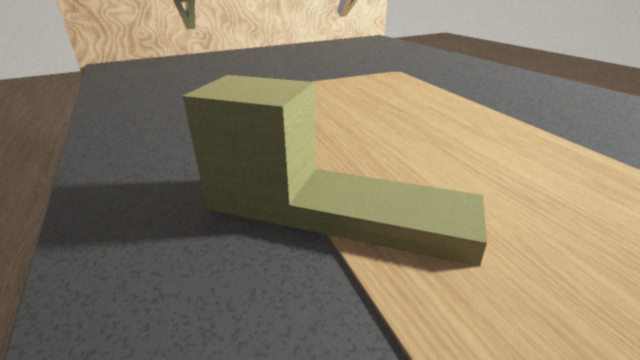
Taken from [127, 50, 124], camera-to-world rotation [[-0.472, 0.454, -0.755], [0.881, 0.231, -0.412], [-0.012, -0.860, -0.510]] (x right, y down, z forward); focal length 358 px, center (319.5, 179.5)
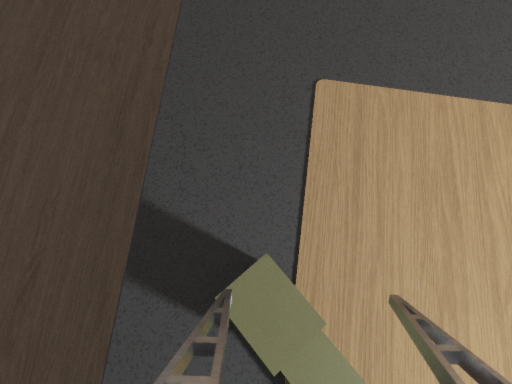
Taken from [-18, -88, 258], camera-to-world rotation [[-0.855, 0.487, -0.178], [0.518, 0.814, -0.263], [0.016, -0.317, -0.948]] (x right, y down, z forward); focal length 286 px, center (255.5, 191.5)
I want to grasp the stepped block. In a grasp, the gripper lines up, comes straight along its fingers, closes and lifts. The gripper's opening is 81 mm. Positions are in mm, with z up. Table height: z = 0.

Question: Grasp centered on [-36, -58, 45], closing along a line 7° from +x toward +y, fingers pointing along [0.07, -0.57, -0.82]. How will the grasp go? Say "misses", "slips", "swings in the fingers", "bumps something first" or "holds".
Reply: holds
